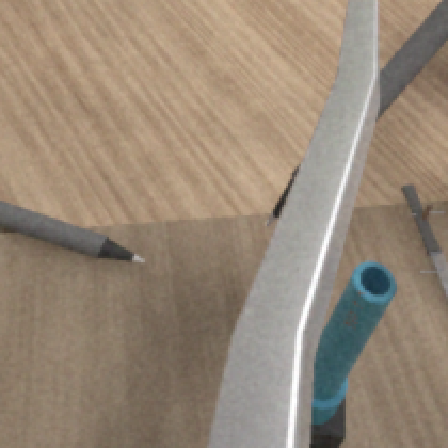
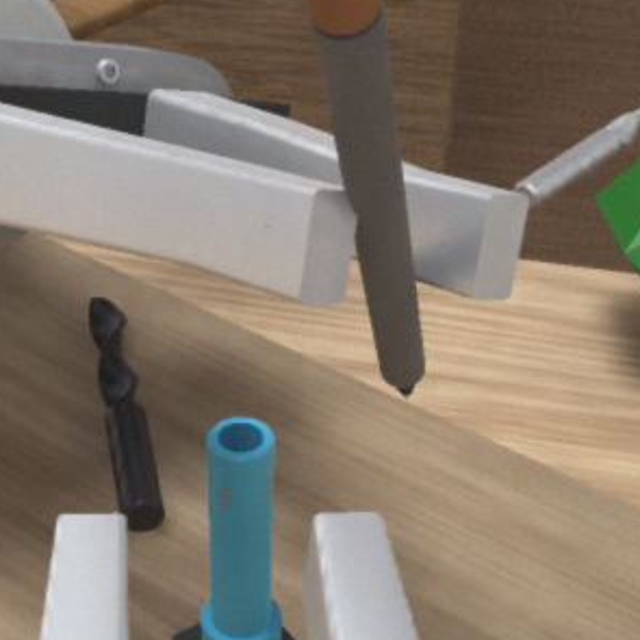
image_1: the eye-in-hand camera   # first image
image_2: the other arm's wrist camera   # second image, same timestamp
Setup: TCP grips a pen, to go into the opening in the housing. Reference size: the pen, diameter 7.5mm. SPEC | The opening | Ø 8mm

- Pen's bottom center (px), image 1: (265, 225)
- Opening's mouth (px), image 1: (375, 280)
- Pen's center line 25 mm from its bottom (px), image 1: (331, 150)
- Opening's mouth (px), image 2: (240, 437)
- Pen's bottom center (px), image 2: (407, 397)
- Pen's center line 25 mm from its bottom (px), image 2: (398, 341)
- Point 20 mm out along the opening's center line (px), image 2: (240, 343)
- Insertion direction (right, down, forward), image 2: [0.06, 0.72, 0.69]
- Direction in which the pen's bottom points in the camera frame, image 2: [0.23, 0.27, 0.93]
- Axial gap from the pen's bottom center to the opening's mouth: 2 mm
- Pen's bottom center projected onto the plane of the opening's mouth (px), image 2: (406, 404)
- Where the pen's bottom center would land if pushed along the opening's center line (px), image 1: (264, 229)

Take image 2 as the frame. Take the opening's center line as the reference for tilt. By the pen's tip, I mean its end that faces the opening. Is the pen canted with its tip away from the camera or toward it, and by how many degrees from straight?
Tip away from the camera, 31°

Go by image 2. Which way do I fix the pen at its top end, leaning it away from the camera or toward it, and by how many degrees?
Away from the camera, 31°

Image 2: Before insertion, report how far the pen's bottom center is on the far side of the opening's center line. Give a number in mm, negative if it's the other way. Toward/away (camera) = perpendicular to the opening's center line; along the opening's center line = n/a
11

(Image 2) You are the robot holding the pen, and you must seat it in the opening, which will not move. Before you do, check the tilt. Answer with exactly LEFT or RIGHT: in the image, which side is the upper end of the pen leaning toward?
LEFT
